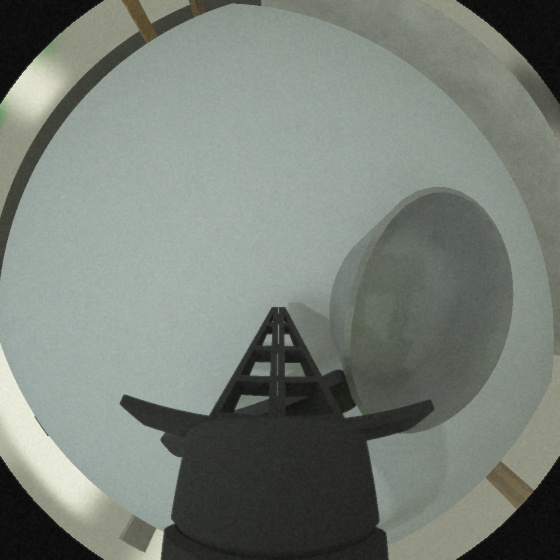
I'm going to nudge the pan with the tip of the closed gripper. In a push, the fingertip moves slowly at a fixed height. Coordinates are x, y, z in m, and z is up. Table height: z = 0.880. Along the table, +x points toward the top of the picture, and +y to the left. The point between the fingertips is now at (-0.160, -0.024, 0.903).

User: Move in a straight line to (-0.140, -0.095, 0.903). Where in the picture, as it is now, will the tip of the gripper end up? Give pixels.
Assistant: (379, 278)

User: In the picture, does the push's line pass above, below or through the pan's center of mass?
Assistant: Above it

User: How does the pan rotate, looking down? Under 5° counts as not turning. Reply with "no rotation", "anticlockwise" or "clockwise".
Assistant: clockwise

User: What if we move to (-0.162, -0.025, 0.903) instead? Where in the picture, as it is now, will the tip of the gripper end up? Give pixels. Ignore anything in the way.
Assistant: (280, 312)

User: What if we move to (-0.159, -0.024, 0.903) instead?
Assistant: (278, 307)

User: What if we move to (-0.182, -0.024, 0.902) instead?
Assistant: (278, 339)

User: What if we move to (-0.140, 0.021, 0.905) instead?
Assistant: (212, 278)

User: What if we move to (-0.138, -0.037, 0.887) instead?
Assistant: (296, 274)

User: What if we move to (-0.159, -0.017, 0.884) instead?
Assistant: (270, 302)

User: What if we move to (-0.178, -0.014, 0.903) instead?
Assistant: (264, 334)
